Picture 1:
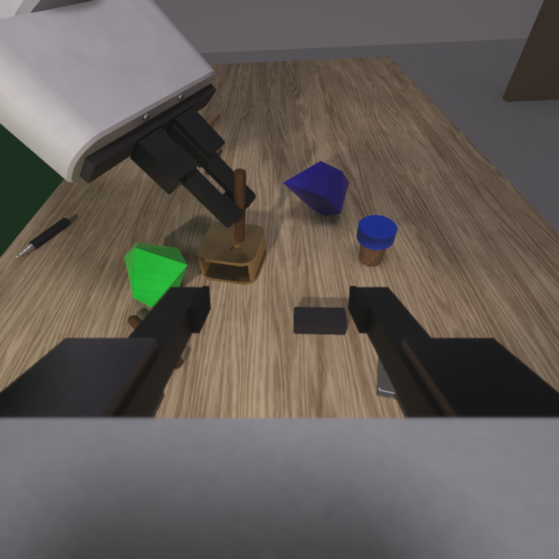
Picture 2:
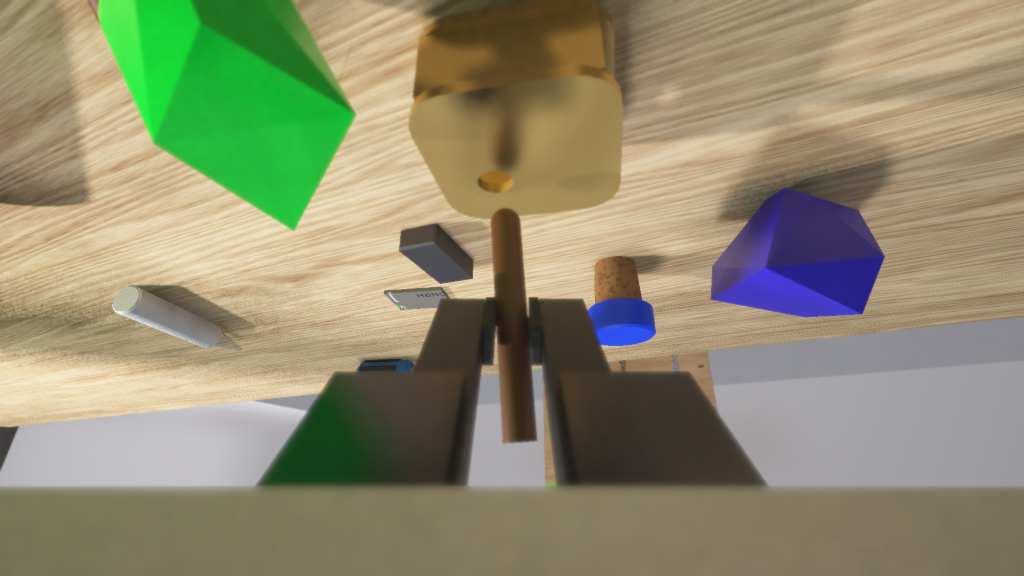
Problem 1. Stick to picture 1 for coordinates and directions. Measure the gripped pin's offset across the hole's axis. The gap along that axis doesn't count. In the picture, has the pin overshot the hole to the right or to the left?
It has overshot to the right.

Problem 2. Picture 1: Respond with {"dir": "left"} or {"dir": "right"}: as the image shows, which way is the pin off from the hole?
{"dir": "right"}

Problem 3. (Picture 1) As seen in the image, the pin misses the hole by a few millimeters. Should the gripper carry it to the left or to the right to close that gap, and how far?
To the left, 3.5 mm

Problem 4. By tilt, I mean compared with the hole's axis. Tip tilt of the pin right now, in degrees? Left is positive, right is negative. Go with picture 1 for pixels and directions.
+7.3°

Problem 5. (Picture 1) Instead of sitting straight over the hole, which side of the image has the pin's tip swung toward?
Left

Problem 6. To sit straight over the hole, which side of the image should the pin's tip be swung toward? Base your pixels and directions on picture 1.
Right
